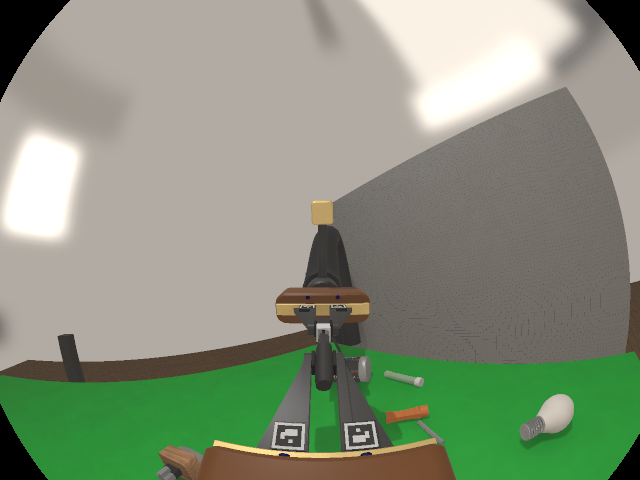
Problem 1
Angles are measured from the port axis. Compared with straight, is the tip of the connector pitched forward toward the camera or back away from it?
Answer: The tip is pitched forward toward the camera.

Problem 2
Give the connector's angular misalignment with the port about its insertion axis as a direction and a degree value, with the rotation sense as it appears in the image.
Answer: clockwise 13 deg

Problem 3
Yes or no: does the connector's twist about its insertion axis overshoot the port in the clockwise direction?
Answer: Yes

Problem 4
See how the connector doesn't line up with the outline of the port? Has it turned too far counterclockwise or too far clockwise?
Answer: clockwise
